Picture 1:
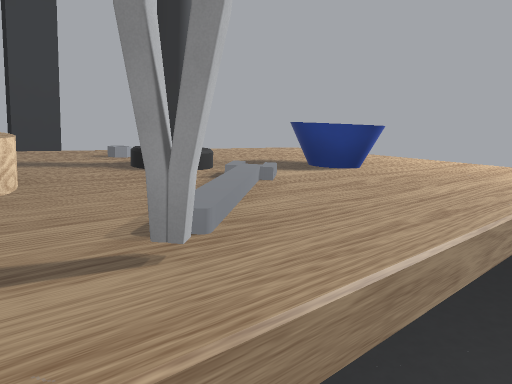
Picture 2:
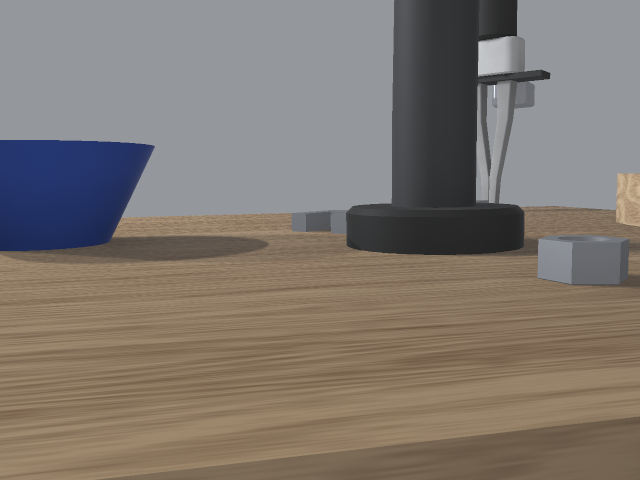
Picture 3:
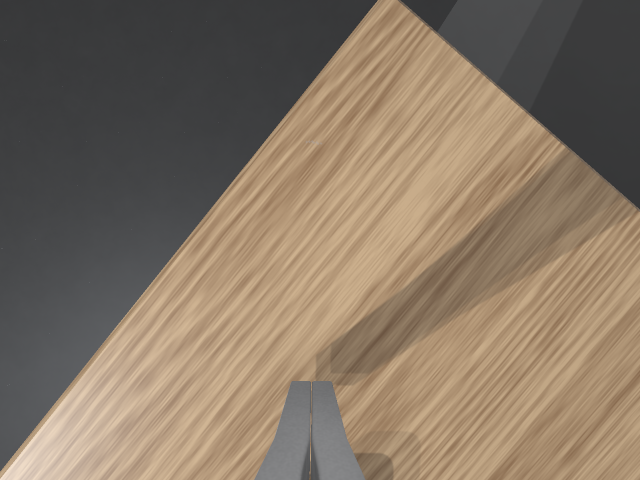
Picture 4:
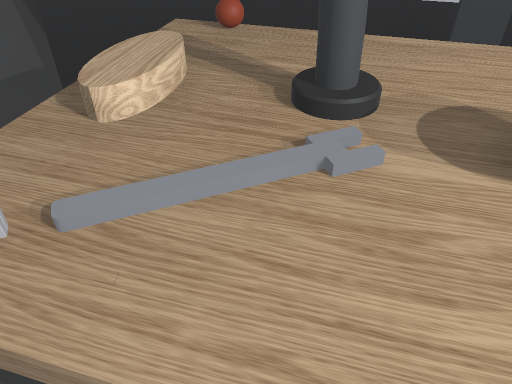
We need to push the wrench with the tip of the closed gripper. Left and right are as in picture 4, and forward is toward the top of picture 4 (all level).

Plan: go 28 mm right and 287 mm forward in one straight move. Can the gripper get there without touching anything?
No
